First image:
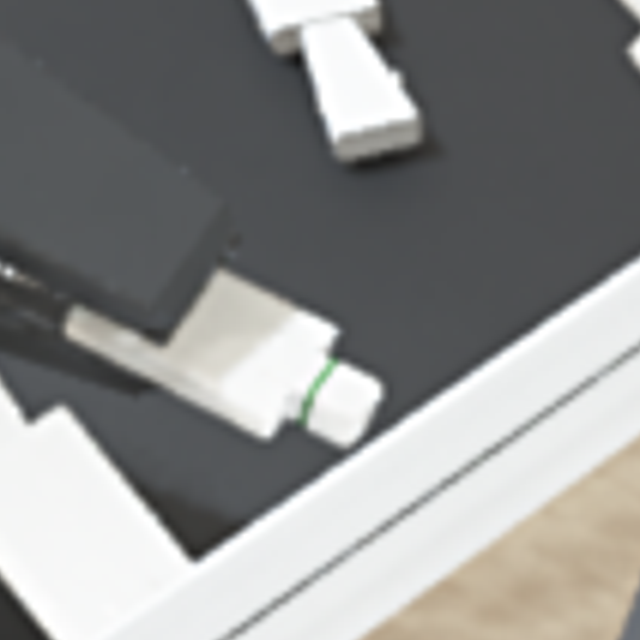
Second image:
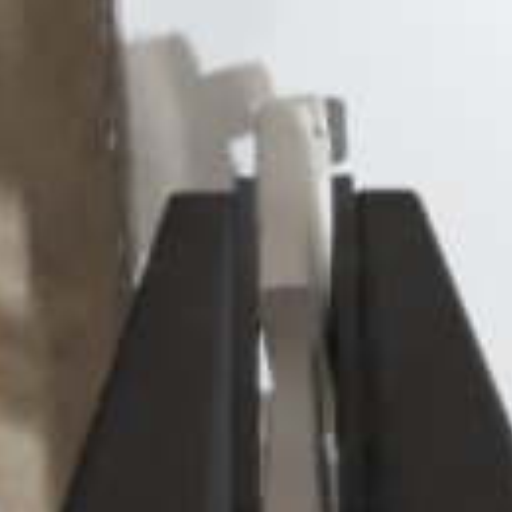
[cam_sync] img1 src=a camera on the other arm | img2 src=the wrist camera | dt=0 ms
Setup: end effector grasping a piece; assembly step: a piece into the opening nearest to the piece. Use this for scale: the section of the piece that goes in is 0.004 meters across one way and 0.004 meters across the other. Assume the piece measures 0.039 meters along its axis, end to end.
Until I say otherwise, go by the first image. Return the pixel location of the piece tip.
(364, 416)

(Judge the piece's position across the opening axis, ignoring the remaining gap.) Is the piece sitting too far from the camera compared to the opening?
Yes

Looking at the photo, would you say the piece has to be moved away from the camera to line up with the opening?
No

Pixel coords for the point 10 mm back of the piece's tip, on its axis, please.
(244, 353)

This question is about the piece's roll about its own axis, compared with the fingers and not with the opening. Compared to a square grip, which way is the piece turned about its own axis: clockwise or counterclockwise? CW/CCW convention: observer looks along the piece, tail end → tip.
Counterclockwise

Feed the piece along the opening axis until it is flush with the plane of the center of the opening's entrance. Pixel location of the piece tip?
(401, 462)

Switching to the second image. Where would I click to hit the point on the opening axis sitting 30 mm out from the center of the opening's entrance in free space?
(439, 281)

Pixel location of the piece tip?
(291, 123)

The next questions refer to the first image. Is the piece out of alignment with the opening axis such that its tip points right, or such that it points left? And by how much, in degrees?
Right, 24°

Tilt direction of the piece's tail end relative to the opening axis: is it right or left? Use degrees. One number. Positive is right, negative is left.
-24

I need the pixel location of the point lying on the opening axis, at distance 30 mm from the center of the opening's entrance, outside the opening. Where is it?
(132, 146)

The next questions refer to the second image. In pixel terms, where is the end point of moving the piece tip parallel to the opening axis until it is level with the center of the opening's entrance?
(276, 105)

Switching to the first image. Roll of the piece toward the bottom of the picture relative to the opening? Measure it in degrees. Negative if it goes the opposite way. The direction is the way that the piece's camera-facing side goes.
-8

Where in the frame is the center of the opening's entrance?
(390, 466)

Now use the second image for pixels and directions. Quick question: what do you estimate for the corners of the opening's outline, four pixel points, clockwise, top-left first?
(274, 101), (345, 94), (348, 164), (278, 172)

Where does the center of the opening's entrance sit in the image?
(311, 133)

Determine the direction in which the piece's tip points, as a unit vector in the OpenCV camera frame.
[-0.01, -0.65, 0.76]

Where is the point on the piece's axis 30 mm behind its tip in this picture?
(300, 469)

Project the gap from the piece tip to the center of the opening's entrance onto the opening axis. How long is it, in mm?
4.3 mm

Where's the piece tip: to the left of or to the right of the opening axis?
Left

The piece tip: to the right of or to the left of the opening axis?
Left
